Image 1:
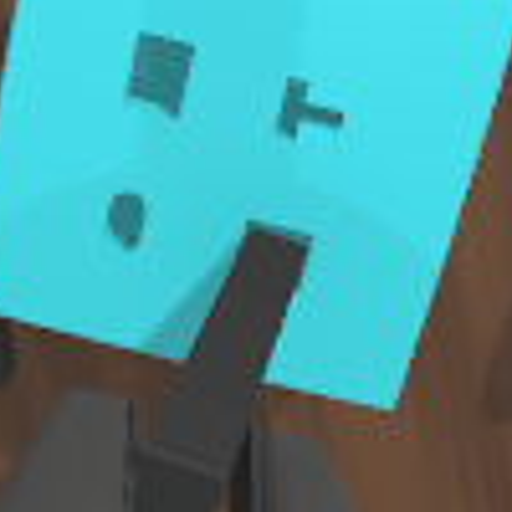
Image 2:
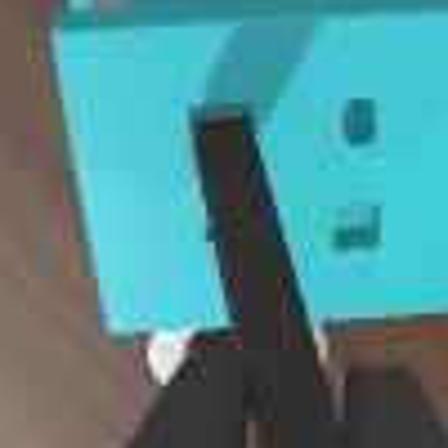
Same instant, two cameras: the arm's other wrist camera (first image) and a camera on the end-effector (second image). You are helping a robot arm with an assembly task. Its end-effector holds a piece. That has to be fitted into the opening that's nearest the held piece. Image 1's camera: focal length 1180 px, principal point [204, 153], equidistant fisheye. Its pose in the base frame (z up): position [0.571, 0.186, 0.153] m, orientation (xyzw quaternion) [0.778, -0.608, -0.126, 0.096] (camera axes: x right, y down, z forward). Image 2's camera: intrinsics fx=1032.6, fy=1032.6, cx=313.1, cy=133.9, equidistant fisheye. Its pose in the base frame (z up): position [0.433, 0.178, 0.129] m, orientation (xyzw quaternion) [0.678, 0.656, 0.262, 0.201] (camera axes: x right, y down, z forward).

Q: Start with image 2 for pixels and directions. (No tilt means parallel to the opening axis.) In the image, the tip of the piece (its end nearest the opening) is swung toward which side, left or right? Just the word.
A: left

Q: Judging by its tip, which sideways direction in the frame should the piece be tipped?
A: Right
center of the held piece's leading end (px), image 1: [271, 262]
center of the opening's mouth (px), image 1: [271, 259]
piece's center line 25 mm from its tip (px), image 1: [234, 351]
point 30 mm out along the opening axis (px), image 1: [263, 377]
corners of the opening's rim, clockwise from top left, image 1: [247, 221], [312, 237], [295, 295], [231, 280]
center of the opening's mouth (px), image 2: [222, 130]
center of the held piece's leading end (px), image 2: [222, 139]
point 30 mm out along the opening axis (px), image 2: [229, 299]
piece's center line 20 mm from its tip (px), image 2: [248, 243]
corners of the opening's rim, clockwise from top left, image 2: [189, 107], [251, 104], [253, 152], [194, 155]
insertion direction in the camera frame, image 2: [-0.09, -0.62, 0.78]
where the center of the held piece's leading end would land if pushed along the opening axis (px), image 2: [222, 131]
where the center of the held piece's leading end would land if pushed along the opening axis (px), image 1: [272, 257]

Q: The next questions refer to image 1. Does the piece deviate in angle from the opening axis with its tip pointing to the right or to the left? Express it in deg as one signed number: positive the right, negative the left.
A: +7
